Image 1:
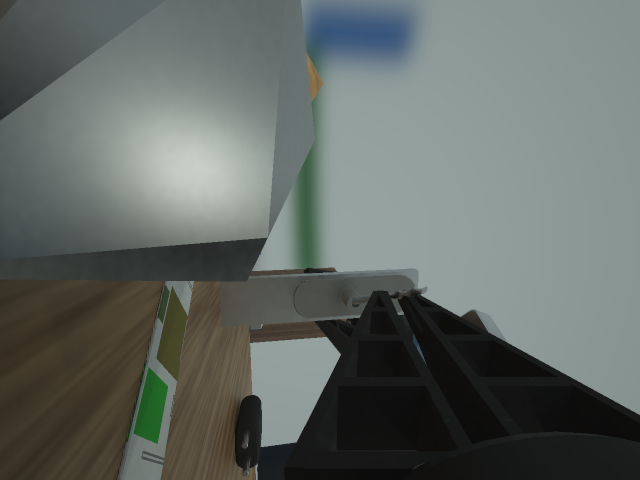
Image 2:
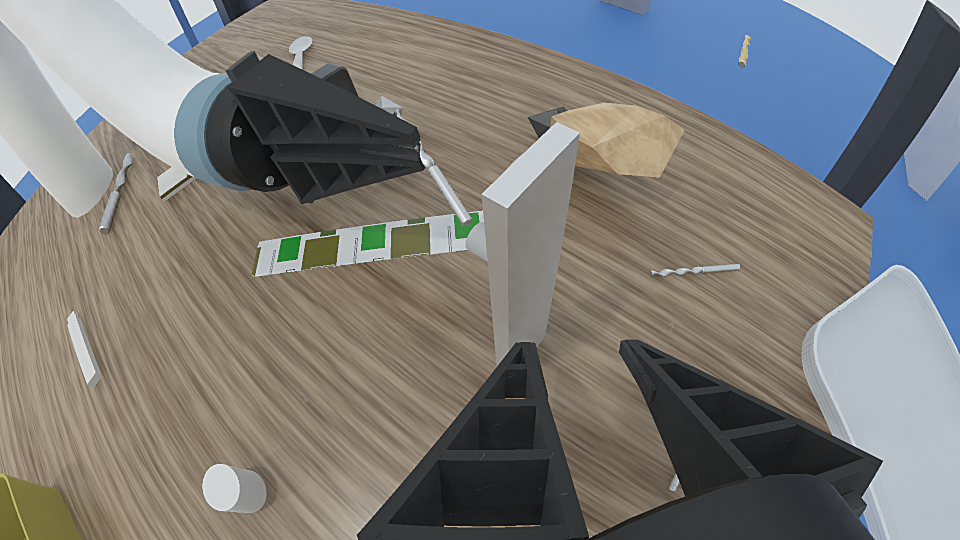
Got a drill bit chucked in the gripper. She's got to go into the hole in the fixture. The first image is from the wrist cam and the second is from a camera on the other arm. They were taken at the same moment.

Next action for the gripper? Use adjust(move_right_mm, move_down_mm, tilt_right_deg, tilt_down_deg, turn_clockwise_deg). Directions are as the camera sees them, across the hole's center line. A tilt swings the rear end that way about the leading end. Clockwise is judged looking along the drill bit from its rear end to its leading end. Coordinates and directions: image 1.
adjust(2.6, 4.0, -14, 20, 0)
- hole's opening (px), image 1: [355, 303]
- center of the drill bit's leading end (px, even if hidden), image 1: [354, 301]
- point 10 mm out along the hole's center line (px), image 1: [360, 309]
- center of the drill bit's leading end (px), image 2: [468, 223]
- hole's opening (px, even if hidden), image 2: [475, 236]
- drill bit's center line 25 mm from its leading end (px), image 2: [434, 171]
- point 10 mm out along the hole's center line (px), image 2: [453, 222]
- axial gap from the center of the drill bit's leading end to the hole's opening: 6.9 mm
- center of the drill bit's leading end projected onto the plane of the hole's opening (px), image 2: [483, 232]
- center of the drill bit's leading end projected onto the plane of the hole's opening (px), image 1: [351, 297]
